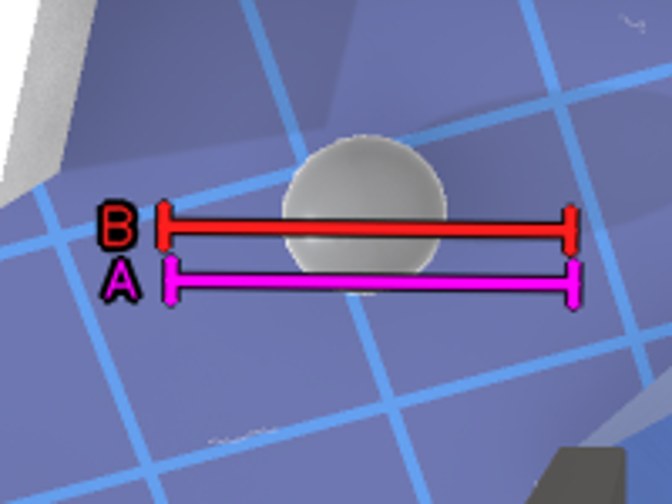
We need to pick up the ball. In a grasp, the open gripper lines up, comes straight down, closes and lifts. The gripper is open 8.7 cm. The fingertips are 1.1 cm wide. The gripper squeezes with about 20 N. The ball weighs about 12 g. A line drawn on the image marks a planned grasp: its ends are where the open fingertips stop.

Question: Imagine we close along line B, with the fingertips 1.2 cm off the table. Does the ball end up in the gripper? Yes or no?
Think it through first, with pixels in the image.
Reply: Open fingertips: (164, 226) and (570, 230)
Way in: clear.
The fingers overlap it by 2.1 cm from their tips.
Width at the pads: 3.3 cm
Once gripped, the pads press on it head-on.
Weight: about 12 g
Center of mass: (365, 214), 0.5 cm horizontally from the middle of where it's gripped
The pads can hold that.
Answer: Yes
